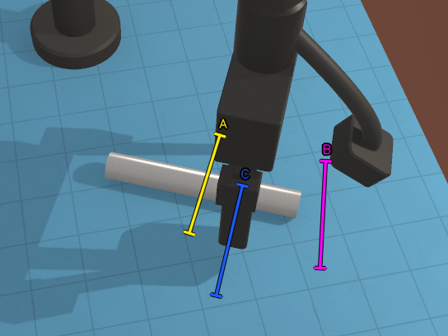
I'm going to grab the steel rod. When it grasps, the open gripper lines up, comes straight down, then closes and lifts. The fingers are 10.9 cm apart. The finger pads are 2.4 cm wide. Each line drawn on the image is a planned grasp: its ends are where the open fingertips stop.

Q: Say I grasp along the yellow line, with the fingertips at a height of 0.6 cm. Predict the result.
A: A finger catches its edge, and pushes it aside.
